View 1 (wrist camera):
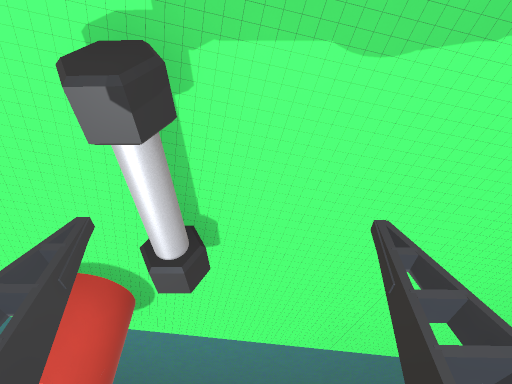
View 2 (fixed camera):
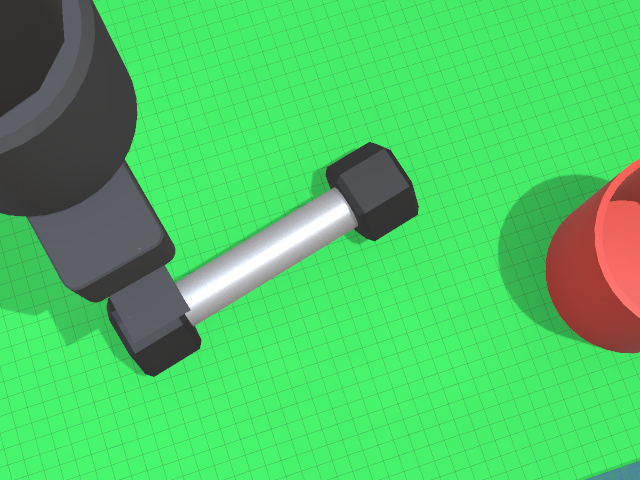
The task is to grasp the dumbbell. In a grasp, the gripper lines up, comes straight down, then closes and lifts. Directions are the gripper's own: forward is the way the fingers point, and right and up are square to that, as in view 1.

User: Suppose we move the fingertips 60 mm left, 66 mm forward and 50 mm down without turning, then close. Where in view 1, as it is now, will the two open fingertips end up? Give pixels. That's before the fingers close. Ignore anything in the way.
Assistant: (61, 189) and (222, 190)

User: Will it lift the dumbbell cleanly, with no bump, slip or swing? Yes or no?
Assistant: Yes

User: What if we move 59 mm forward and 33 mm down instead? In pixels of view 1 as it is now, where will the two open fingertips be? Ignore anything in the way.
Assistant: (153, 177) and (332, 178)

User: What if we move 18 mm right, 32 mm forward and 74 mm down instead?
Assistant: (190, 263) and (359, 265)
